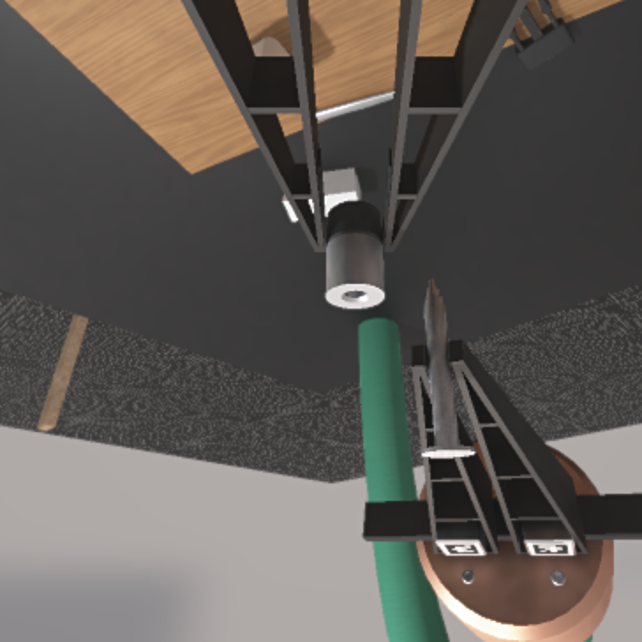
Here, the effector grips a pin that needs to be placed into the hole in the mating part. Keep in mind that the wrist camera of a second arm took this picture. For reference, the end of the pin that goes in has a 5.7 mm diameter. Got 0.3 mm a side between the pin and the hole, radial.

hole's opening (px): (355, 296)
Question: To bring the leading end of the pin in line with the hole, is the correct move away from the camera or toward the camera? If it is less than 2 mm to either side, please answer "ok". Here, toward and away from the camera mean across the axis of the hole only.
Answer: away
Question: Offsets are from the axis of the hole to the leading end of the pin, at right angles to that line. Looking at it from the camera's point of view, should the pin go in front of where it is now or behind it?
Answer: behind
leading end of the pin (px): (431, 279)
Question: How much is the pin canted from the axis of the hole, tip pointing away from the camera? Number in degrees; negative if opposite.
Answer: 0
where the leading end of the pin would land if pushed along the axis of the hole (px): (431, 278)
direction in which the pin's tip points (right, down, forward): [-0.01, -0.89, 0.46]
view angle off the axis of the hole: 65°
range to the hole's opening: 14.6 cm
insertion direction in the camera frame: [-0.01, -0.89, 0.46]
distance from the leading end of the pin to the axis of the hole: 24 mm
